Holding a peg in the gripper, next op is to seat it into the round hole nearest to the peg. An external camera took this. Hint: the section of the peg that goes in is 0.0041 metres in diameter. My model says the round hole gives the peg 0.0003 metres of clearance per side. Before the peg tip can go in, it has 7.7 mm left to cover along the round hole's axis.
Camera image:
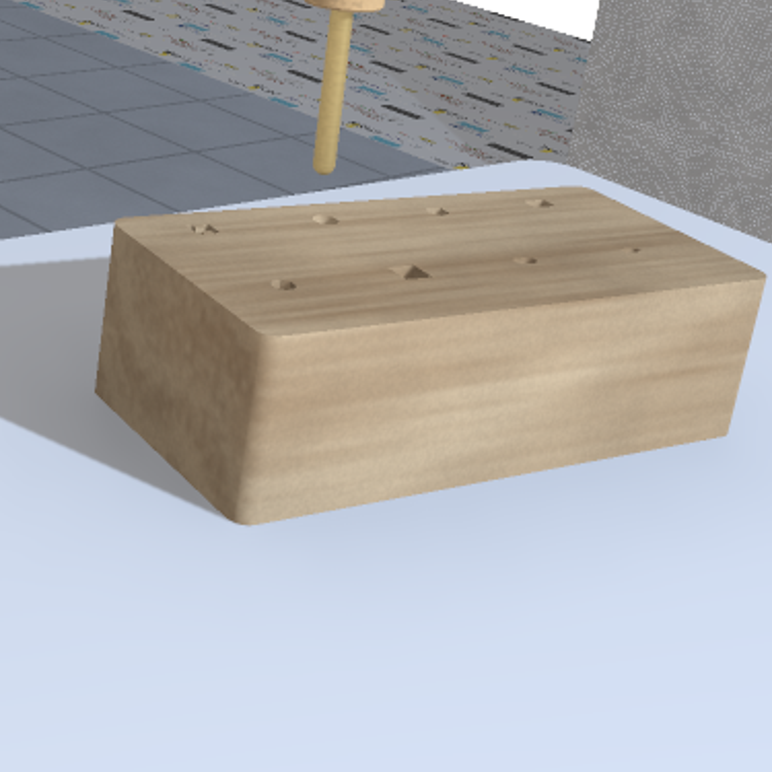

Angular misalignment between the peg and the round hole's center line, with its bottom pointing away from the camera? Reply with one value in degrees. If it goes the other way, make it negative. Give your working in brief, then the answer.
If it were straight, the peg would be seen about 73° from end-on
It's seen about 74° from end-on
Its back end leans 74 - 73 = 1° farther from the camera, so its bottom points closer to the camera
Answer: -1

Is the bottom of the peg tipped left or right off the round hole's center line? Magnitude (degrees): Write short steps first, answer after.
Bottom at (322,174)
30 mm back along its center line: (341,12)
If it were straight, that would be at (347,14)
The difference has a component of 6.2 px left
At about 5.65 px/mm, that's 6.2 / 5.65 = 1.1 mm
Its back end leans asin(1.1 / 30) = 2° that way, so its bottom points right
Answer: right, 2 degrees

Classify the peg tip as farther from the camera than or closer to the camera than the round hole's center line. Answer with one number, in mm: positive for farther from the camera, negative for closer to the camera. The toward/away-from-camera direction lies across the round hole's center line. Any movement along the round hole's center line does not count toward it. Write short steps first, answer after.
Bottom at (322,174), round hole at (325,219)
Gap along the axis ≈ 7.7 mm
Pushed straight in, it lands at (316,214)
Its miss has a component of 4.3 px farther from the camera
Scale that way ≈ 1.72 px/mm
Offset = 4.3 / 1.72 = 2.5 mm
Answer: 2.5
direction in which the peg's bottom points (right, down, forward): [-0.10, 0.95, 0.29]
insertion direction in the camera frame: [-0.13, 0.94, 0.32]
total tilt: 2 degrees
